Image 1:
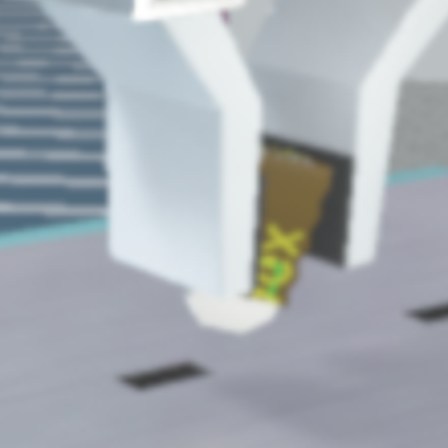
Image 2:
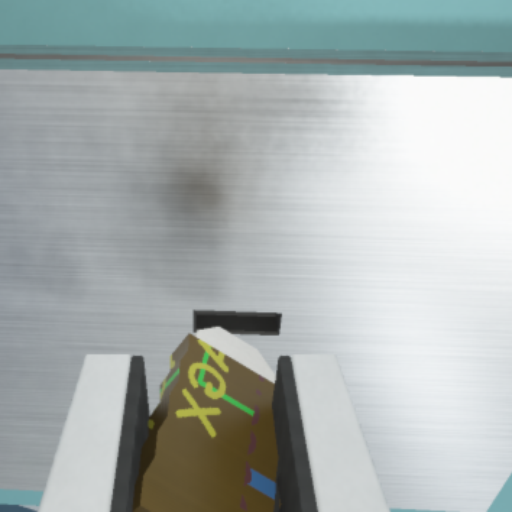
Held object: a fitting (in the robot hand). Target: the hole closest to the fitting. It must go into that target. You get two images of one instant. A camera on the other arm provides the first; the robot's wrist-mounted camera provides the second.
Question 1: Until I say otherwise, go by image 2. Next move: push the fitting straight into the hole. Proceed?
No. Swing the fitting's rear end 10° to the right and 6° further from the camera, pivoting on its tip. Twist it 28° anticlockwise, as seen from its rear end. Move the fitting 10 mm further from the camera. Then guide it straight in.
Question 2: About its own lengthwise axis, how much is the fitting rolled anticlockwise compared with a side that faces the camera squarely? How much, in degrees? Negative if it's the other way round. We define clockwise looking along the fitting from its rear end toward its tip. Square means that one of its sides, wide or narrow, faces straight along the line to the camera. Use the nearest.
-22
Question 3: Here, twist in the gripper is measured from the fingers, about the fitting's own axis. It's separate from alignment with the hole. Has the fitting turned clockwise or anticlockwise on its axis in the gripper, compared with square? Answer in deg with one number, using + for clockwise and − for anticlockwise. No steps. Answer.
+29
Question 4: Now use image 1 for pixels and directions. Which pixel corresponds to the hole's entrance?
(164, 375)
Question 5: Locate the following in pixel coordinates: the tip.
(220, 326)
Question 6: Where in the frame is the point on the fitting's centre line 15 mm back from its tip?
(252, 230)
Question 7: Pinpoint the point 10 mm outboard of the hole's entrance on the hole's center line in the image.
(170, 314)
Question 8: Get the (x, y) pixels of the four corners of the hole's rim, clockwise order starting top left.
(117, 378), (189, 362), (211, 373), (139, 389)
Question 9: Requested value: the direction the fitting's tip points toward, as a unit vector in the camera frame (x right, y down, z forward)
[-0.24, 0.92, 0.31]
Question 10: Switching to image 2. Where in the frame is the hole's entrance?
(236, 323)
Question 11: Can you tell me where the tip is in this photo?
(235, 341)
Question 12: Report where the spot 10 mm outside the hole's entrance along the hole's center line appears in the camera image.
(238, 374)
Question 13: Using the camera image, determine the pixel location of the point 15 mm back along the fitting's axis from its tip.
(215, 438)
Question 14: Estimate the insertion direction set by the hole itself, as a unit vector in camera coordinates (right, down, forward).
[0.04, -0.51, 0.86]
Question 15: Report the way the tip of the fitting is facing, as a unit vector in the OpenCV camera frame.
[0.22, -0.42, 0.88]
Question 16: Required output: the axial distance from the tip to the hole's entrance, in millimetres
11 mm
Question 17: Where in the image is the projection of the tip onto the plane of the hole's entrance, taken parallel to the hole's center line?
(233, 283)
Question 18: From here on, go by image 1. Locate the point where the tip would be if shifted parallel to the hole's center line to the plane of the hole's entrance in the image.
(213, 396)
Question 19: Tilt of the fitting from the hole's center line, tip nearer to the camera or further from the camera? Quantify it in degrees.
Nearer, 4°
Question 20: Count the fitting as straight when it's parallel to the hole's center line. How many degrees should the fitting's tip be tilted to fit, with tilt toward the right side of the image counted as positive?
11°
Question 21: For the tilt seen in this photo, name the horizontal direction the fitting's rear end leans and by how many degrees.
Right, 11°
